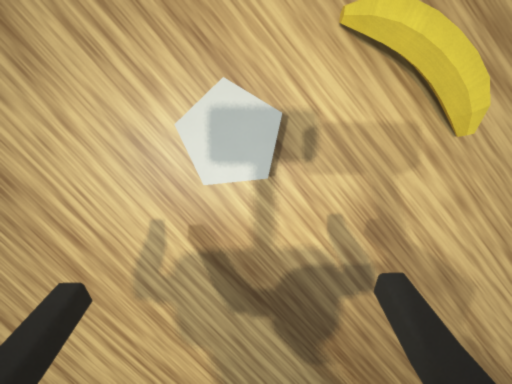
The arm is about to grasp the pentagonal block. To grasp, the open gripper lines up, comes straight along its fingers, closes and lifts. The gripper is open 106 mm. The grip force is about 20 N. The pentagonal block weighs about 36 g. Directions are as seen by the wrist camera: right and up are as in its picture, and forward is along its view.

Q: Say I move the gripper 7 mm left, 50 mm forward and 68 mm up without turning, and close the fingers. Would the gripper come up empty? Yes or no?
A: Yes
